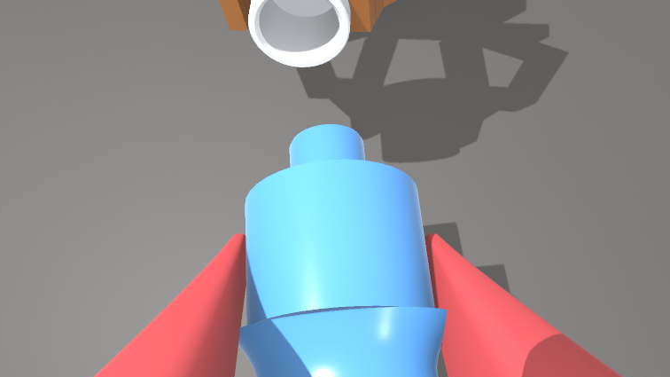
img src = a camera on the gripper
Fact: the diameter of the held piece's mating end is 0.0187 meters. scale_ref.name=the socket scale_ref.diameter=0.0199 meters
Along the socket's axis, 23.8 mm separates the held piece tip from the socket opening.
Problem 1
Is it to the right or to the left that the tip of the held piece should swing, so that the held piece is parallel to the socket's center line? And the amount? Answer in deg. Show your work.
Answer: Tip at (326, 145)
50 mm back along its center line: (342, 344)
If it were straight, that would be at (311, 340)
The difference has a component of 31.6 px to the right
At about 4.68 px/mm, that's 31.6 / 4.68 = 6.8 mm
Its rear end leans asin(6.8 / 50) = 8° that way, so its tip points to the left
Answer: 8 deg right
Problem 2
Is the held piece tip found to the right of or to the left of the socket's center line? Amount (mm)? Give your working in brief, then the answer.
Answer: Tip at (326, 145), socket at (298, 29)
Gap along the axis ≈ 23.8 mm
Pushed straight in, it lands at (331, 73)
Its miss has a component of 36.3 px to the right
Scale that way ≈ 3.86 px/mm
Offset = 36.3 / 3.86 = 9.4 mm
Answer: 9.4 mm right
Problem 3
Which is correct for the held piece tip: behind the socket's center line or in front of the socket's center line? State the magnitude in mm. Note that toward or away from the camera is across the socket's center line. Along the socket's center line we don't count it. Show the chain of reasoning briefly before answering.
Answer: Tip at (326, 145), socket at (298, 29)
Gap along the axis ≈ 23.8 mm
Pushed straight in, it lands at (331, 73)
Its miss has a component of 40.3 px away from the viewer
Scale that way ≈ 3.07 px/mm
Offset = 40.3 / 3.07 = 13.1 mm
Answer: 13.1 mm behind
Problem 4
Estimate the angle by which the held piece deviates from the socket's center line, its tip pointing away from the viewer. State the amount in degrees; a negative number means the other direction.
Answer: -4
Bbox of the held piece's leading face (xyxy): [291, 124, 361, 163]
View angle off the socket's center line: 41 deg
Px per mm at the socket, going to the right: 4.1
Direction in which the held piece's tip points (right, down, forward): [-0.06, -0.94, 0.33]
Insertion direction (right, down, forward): [0.08, -0.91, 0.40]
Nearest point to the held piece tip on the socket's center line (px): (290, 105)
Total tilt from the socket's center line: 9 deg
